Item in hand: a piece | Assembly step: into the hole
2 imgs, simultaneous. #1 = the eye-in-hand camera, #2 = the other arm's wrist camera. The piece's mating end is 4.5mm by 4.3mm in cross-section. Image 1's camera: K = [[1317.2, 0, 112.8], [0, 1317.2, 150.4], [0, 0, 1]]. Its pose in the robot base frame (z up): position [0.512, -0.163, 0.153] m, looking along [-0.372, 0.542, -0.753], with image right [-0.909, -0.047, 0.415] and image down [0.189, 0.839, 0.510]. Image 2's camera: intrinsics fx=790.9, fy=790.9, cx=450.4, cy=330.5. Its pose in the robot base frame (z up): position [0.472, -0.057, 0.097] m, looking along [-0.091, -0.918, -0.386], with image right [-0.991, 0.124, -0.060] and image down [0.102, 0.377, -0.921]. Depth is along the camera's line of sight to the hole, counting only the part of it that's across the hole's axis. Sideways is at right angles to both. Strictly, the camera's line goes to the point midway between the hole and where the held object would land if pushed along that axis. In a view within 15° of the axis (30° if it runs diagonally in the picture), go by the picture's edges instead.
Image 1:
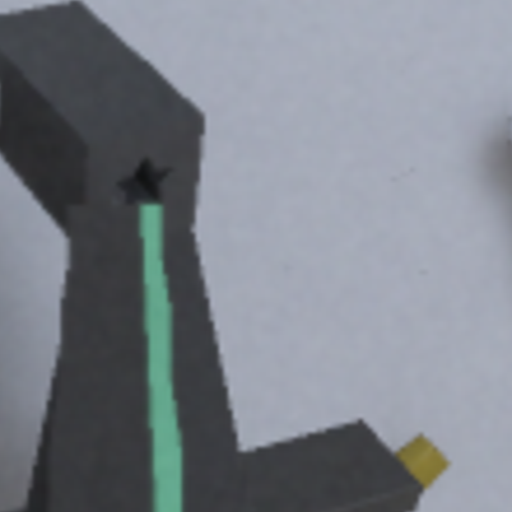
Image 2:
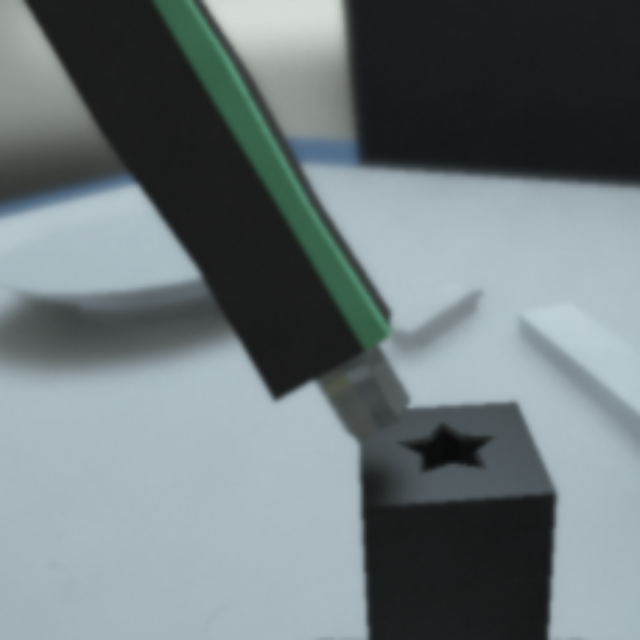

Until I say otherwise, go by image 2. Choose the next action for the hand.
Tilt the piece's rear end 29° to the right and 10° nearer to the camera, pivoting on its leading end. Shift the piece 4.1 mm to the right and 1.1 mm further from the camera. Then push it straight in.
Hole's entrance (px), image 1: (143, 186)
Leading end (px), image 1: (113, 222)
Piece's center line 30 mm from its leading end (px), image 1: (114, 429)
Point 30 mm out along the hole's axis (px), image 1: (356, 412)
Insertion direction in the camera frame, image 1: [-0.47, -0.49, 0.73]
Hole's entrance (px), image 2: (448, 447)
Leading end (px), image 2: (380, 423)
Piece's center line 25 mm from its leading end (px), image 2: (144, 39)
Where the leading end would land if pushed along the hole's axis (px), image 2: (381, 459)
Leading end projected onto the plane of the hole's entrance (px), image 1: (99, 206)
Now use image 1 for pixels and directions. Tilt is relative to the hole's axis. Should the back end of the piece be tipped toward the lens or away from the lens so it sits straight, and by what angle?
Away from the lens, 26°
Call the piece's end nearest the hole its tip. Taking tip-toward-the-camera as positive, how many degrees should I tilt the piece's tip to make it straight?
26 degrees
